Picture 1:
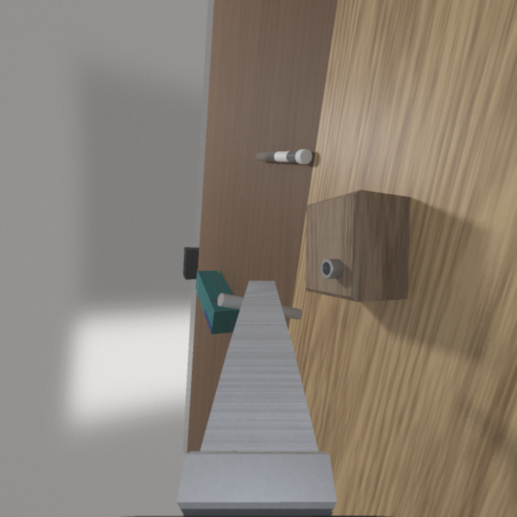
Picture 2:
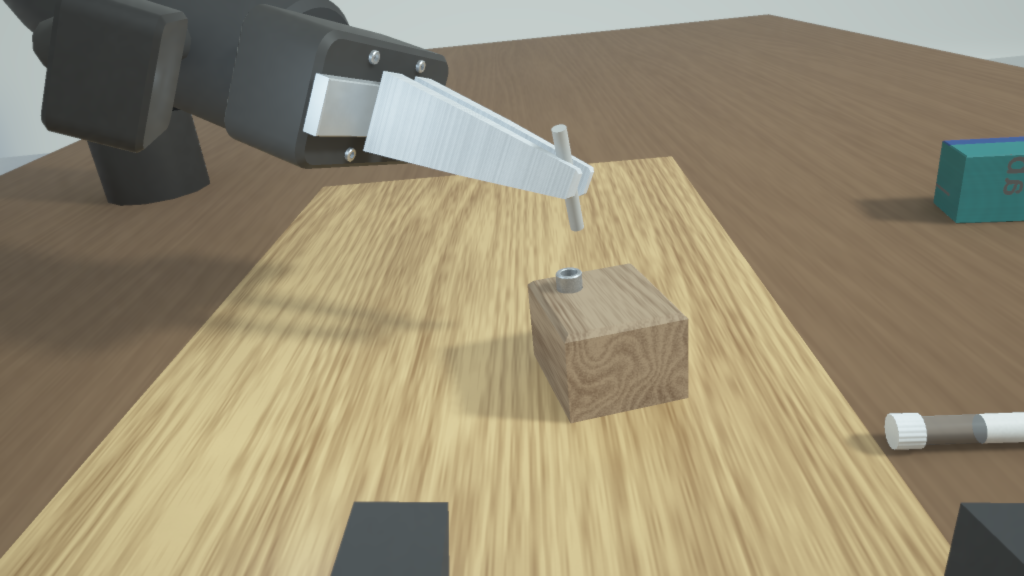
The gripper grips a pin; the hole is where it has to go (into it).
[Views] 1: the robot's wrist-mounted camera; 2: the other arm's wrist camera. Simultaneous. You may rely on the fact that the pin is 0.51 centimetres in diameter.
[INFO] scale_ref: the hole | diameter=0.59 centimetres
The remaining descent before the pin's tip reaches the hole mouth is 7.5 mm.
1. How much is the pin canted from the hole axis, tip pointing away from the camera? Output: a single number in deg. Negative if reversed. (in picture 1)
12

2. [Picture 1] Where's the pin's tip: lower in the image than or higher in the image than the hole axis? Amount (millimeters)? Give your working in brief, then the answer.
Tip at (298, 314), hole at (326, 268)
Gap along the axis ≈ 7.5 mm
Pushed straight in, it lands at (312, 313)
Its miss has a component of 43.8 px down in the image
Scale that way ≈ 2.17 px/mm
Offset = 43.8 / 2.17 = 20.2 mm
Final answer: 20.2 mm lower

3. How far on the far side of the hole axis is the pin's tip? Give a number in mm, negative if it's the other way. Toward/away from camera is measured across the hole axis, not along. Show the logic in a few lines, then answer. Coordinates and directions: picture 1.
Picture 1: tip at (298, 314), hole at (326, 268)
Picture 2: tip at (577, 227), hole at (568, 272)
Let g be the gap along the axis, d the offset away from picture 1's camera, and s the offset downward in picture 1
s ≈ 20.2 mm
In picture 1 it looks 12.8 mm out along the axis: 0.81 g + 0.59 d - 0.06 s = 12.8
In picture 2 it looks 4.3 mm across the axis (right is positive): 0.92 d - 0.4 s = 4.3
Solving: g = 7.5 mm, d = 13.5 mm
Final answer: 13.5

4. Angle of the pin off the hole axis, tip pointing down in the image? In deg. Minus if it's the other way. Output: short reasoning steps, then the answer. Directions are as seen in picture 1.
Tip at (298, 314)
30 mm back along its center line: (245, 304)
If it were straight, that would be at (237, 318)
The difference has a component of 14.9 px up in the image
At about 2.41 px/mm, that's 14.9 / 2.41 = 6.2 mm
Its tail end leans asin(6.2 / 30) = 12° that way, so its tip points down in the image
Final answer: 12
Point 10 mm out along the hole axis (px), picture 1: (307, 268)
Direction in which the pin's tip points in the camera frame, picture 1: [0.80, 0.24, 0.55]
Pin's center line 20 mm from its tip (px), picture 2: (568, 182)
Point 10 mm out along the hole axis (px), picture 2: (566, 245)
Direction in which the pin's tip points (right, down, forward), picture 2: [0.20, 0.75, 0.63]
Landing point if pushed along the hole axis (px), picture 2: (578, 246)
